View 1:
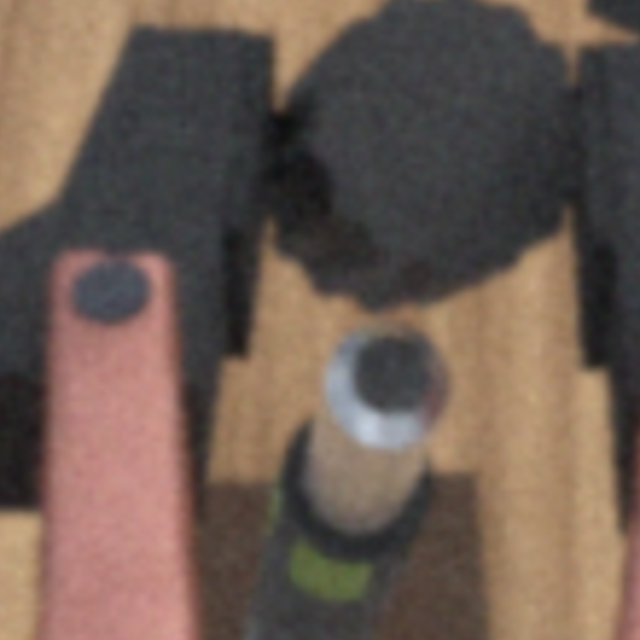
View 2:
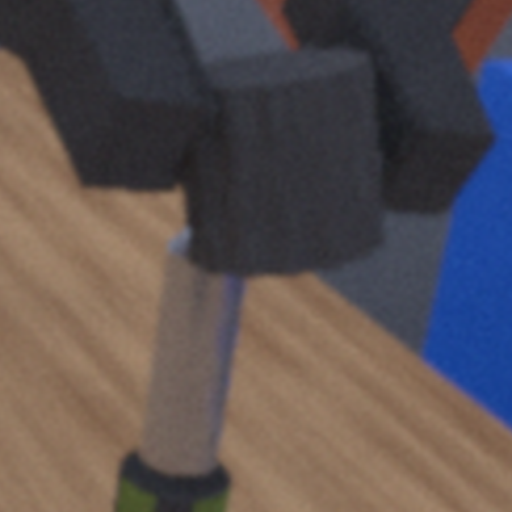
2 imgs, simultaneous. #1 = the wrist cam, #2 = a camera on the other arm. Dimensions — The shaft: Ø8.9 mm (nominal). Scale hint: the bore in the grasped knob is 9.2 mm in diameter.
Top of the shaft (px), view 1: (390, 376)
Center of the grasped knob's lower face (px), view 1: (381, 179)
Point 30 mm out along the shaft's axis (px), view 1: (442, 217)
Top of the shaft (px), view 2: (210, 235)
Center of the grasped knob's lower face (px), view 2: (286, 249)
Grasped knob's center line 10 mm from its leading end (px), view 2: (276, 149)
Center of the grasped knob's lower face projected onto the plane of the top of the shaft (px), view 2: (280, 282)
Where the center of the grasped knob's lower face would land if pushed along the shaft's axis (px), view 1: (376, 197)

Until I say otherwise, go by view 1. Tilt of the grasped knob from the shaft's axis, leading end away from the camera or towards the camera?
Away

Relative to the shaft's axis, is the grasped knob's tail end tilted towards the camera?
Yes

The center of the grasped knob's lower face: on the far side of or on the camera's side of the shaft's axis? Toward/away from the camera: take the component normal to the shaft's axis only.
Far side

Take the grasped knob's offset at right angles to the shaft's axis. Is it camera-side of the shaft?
No.

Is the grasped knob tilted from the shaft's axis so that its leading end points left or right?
Left

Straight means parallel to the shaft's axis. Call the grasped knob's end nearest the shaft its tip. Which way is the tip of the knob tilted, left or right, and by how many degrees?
Left, 12 degrees

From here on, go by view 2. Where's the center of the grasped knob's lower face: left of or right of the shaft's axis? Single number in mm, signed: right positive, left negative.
8
